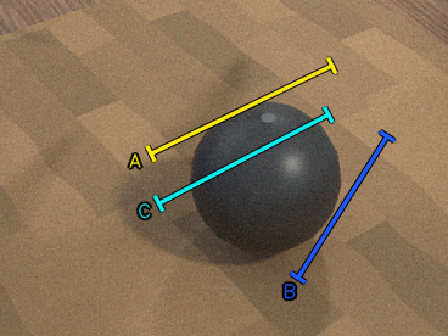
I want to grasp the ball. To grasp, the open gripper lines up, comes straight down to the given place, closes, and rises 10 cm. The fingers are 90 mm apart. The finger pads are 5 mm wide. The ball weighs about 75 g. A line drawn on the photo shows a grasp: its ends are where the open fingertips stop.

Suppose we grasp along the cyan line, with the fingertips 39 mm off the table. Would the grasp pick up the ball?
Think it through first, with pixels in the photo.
Open fingertips: (159, 203) and (328, 114)
Way in: clear.
The fingers overlap it by 23 mm from their tips.
Width at the pads: 57 mm
Once gripped, the pads press on it about 20° from head-on.
Weight: about 75 g
Center of mass: (265, 177), 8 mm horizontally from the middle of where it's gripped
The pads can hold that.
Answer: Yes.
